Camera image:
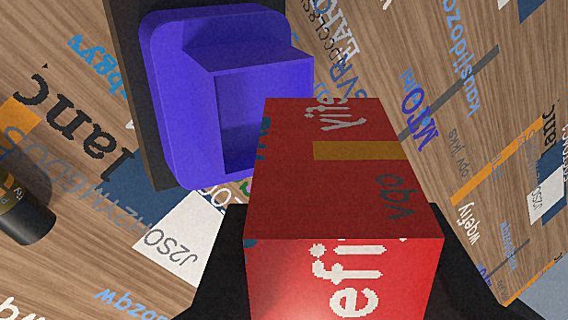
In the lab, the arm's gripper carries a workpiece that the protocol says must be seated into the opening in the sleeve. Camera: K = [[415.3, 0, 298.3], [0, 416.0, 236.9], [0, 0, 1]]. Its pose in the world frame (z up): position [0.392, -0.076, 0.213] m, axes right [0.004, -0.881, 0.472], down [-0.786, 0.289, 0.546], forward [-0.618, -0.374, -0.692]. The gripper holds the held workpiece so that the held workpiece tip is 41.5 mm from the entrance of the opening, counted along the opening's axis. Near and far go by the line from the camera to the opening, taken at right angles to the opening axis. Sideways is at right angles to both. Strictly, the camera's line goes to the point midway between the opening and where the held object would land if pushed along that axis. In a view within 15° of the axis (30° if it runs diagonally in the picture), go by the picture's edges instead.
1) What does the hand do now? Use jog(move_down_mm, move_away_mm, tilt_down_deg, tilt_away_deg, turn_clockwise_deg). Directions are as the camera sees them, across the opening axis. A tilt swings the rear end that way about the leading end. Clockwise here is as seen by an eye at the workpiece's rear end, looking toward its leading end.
jog(3.4, 5.5, -18, 21, 0)
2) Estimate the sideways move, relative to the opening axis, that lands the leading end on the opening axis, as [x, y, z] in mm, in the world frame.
[-6.3, -1.5, 0.0]
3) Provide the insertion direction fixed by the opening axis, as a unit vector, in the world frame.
[0.00, 0.00, -1.00]
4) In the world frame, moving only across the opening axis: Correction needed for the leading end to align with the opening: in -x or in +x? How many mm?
-x, 6.3 mm
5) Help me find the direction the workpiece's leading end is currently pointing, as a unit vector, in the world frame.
[-0.02, -0.47, -0.88]
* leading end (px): (320, 149)
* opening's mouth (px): (266, 119)
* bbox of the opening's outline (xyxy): [213, 61, 310, 174]
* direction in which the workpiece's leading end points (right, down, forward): [-0.01, -0.61, 0.80]
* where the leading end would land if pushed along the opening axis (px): (262, 103)
